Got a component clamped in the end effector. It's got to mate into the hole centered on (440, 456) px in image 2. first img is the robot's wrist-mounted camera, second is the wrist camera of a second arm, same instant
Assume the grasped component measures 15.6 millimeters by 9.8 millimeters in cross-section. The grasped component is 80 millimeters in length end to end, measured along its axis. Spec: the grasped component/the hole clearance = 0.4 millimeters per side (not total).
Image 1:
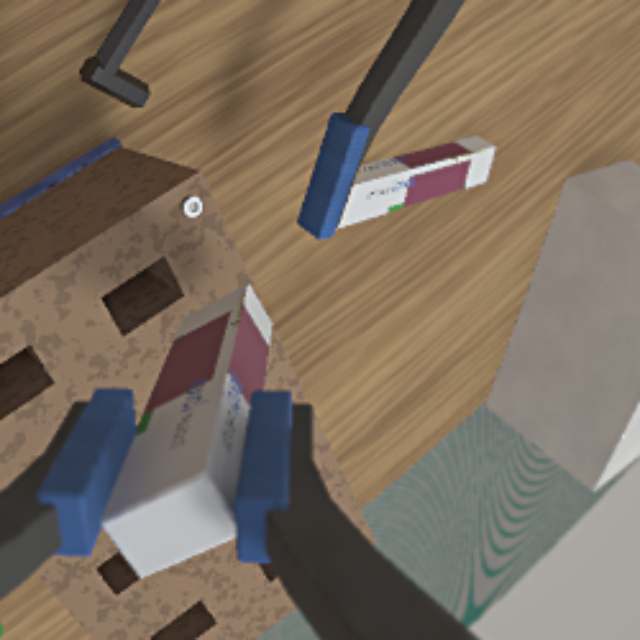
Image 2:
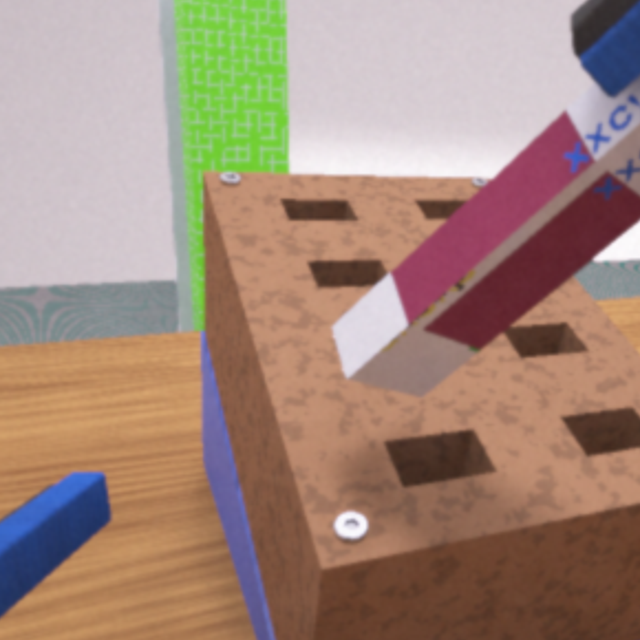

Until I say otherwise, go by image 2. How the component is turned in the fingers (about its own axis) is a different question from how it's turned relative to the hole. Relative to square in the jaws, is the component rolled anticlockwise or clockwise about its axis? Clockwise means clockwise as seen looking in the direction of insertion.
Anticlockwise
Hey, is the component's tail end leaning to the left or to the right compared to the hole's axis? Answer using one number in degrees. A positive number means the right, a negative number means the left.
+32.9
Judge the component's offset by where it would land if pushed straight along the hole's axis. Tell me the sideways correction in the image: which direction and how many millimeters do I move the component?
Right, 12.9 mm
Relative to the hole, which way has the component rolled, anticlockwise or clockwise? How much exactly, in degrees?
4.2 deg anticlockwise
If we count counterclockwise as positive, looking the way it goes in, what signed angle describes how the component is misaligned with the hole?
4.2°
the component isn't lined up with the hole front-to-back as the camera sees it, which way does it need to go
forward, toward the camera
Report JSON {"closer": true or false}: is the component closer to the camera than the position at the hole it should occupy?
{"closer": false}
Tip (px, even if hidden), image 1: (227, 320)
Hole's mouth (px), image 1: (143, 296)
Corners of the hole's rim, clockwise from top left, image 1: (100, 297), (164, 255), (185, 295), (123, 337)
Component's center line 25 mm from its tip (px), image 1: (215, 364)
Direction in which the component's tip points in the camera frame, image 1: [0.03, -0.25, 0.97]
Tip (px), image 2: (376, 365)
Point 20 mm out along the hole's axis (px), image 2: (462, 362)
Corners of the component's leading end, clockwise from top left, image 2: (333, 331), (402, 352), (416, 396), (346, 378)
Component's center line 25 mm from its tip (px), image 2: (487, 268)
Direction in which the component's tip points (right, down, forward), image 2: [-0.71, 0.56, 0.42]
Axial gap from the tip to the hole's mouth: 13.9 mm
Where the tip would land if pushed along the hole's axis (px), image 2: (366, 429)
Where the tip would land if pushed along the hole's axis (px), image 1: (198, 302)
